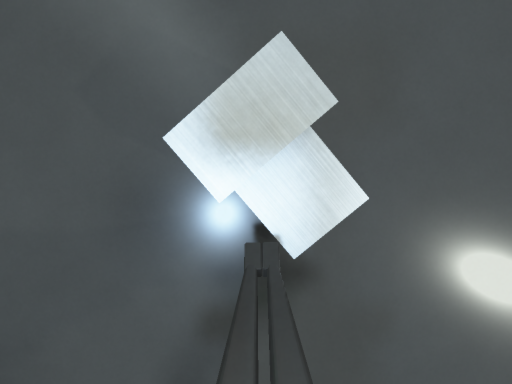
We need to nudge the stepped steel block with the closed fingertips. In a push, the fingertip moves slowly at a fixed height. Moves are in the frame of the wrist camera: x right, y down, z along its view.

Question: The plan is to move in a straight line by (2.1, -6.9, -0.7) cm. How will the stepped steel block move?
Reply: It slides, and turns counterclockwise by about 10° (seen from above).

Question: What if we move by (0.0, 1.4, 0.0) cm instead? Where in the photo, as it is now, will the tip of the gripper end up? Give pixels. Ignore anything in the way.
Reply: (261, 274)
